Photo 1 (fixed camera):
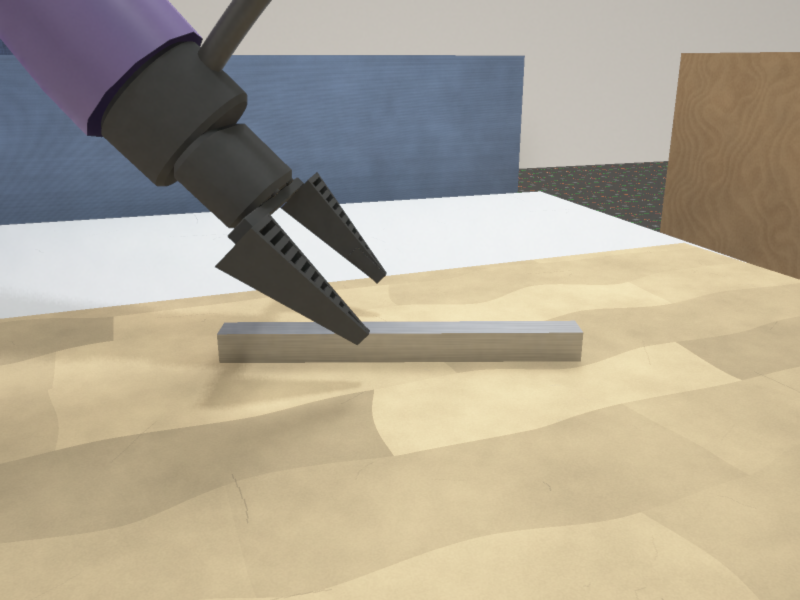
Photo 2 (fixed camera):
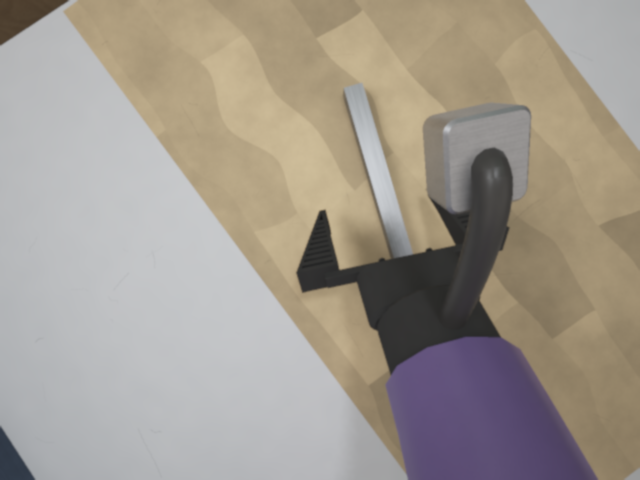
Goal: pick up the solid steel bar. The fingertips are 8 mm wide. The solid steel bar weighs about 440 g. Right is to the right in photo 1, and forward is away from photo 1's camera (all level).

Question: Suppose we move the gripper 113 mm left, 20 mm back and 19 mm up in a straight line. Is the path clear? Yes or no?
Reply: Yes
